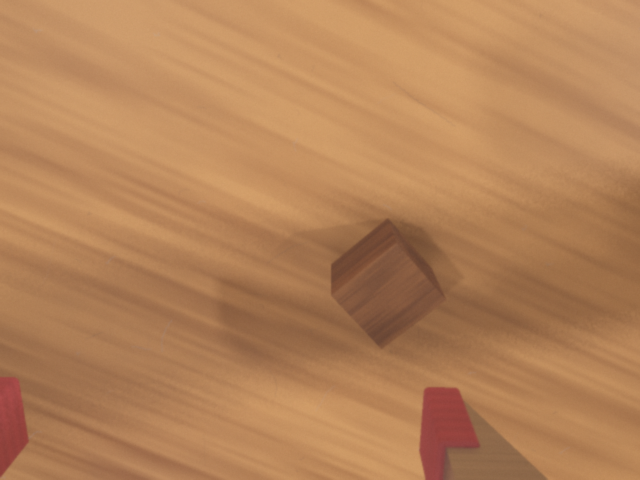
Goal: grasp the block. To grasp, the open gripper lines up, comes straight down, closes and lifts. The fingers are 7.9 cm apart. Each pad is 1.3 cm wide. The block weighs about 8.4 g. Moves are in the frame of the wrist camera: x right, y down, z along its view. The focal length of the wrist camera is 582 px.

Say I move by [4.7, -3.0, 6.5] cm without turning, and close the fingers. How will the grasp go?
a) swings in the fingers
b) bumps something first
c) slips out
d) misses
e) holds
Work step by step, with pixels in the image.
Open fingertips: [280, 254] and [535, 259]
Their height above the table: 0.7 cm
Way in: clear.
The fingers overlap it by 1.9 cm from their tips.
Width at the pads: 3.2 cm
Once gripped, the pads press on it head-on.
Weight: about 8.4 g
Center of mass: [384, 280], 0.5 cm horizontally from the middle of where it's gripped
The pads can hold that.
Answer: e

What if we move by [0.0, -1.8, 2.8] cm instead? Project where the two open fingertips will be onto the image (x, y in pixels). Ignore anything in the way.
[82, 303] and [401, 310]

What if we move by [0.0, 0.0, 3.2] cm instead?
[88, 373] and [399, 380]

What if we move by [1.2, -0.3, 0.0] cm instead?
[87, 395] and [483, 405]
